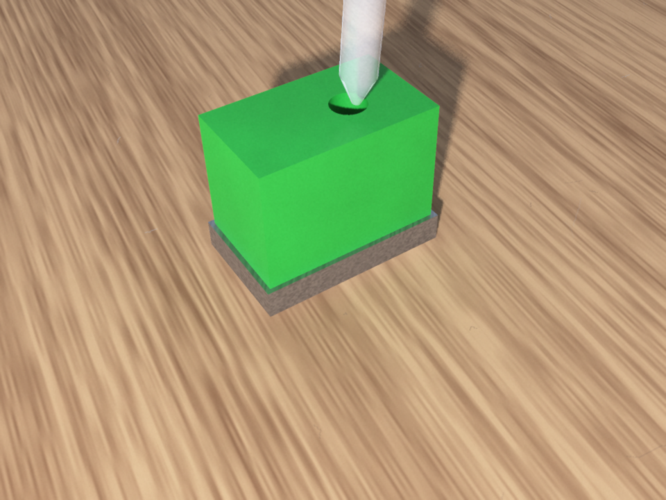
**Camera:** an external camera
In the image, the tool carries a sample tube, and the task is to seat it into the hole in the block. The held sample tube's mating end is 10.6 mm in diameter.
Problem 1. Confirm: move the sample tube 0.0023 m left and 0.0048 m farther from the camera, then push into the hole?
No. Tilt the sample tube's tail end 4 deg left and 6 deg farther from the camera, pivoting on its tip. Then make that move, and slide it straight in.
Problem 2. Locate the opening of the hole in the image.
[348, 103]
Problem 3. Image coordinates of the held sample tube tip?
[356, 102]
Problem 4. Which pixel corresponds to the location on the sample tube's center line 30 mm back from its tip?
[364, 7]
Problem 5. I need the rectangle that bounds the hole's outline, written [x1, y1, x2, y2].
[328, 92, 368, 115]
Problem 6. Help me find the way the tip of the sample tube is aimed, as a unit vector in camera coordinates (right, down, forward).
[-0.04, 0.65, 0.76]
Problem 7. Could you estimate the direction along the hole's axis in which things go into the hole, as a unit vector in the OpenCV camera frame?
[0.02, 0.73, 0.68]
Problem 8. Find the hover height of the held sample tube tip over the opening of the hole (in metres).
0.0036 m
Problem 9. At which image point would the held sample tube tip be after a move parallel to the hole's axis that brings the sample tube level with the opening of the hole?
[356, 113]
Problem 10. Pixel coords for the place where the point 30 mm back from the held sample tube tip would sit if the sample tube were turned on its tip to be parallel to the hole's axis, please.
[356, 0]
